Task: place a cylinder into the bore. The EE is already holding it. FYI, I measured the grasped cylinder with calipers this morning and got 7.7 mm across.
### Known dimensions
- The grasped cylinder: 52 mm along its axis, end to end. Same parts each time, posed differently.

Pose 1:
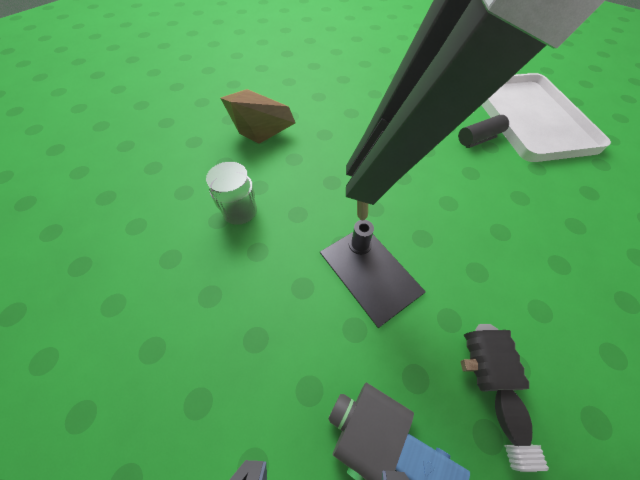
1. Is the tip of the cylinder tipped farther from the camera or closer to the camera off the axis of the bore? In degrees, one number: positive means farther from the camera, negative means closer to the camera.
7
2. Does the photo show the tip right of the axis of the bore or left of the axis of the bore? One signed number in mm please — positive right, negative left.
-2.6
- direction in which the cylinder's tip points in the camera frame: [0.12, 0.46, 0.88]

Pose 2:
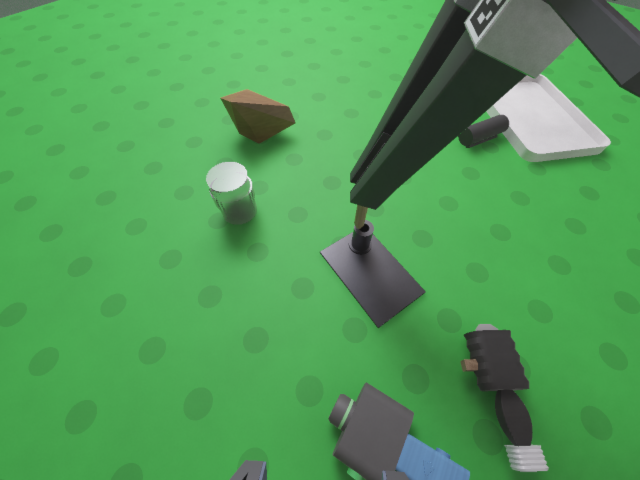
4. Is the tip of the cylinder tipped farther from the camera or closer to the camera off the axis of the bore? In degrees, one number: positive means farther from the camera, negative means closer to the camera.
0
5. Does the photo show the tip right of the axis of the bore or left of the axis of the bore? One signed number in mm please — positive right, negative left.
-4.3
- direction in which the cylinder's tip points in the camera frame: [-0.01, 0.54, 0.84]

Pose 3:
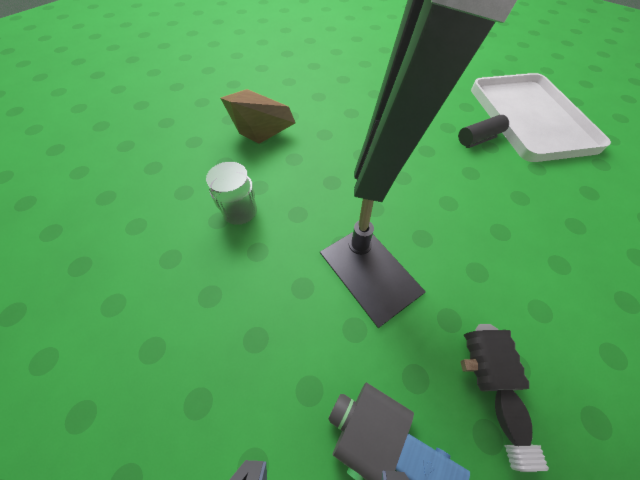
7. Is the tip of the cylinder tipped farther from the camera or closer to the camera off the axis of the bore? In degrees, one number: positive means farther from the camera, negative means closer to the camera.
-9
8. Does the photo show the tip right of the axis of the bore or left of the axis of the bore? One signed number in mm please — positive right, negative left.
-0.7
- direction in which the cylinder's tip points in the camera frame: [-0.02, 0.66, 0.75]
